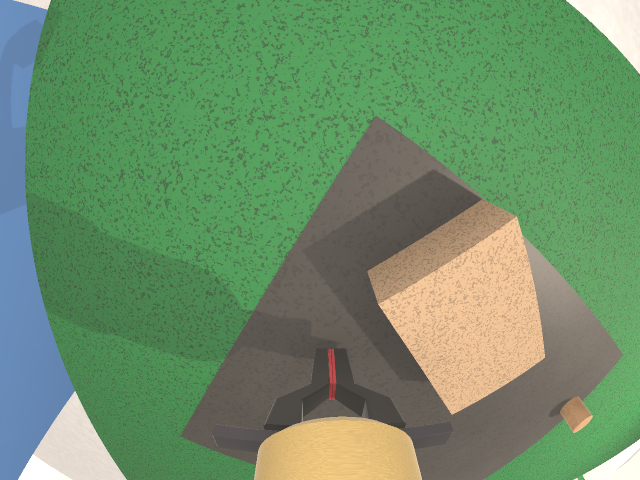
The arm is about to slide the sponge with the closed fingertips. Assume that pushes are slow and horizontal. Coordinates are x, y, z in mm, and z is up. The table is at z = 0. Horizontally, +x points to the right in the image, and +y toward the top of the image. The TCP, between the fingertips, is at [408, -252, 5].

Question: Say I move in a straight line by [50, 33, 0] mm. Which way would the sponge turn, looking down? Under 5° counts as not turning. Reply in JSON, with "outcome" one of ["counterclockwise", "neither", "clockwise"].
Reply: {"outcome": "clockwise"}

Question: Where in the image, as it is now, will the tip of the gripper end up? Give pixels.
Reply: [432, 303]
